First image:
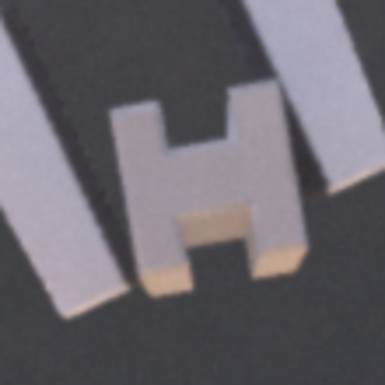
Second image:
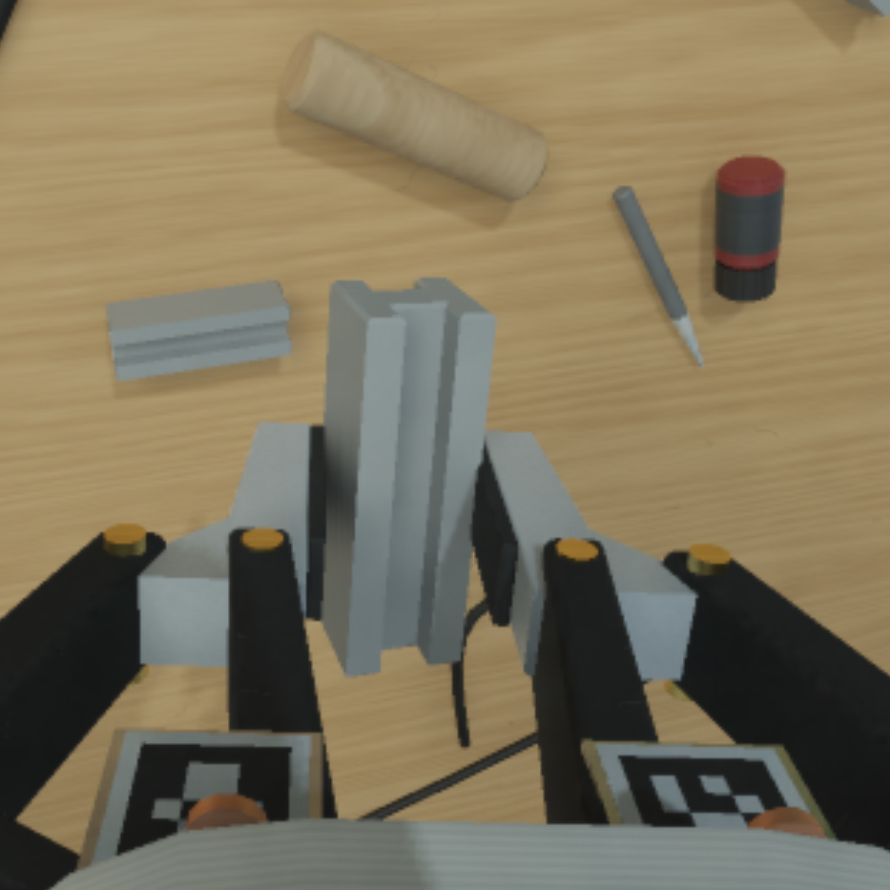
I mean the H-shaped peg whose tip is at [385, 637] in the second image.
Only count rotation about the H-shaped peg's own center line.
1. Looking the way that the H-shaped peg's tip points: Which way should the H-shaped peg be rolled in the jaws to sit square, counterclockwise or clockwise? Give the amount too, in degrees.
clockwise, 15°
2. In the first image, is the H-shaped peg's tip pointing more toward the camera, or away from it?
toward
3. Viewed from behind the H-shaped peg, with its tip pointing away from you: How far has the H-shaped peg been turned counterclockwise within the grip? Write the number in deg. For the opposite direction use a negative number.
15
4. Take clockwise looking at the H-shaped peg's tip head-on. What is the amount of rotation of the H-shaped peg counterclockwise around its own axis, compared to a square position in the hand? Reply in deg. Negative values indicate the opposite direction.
-15
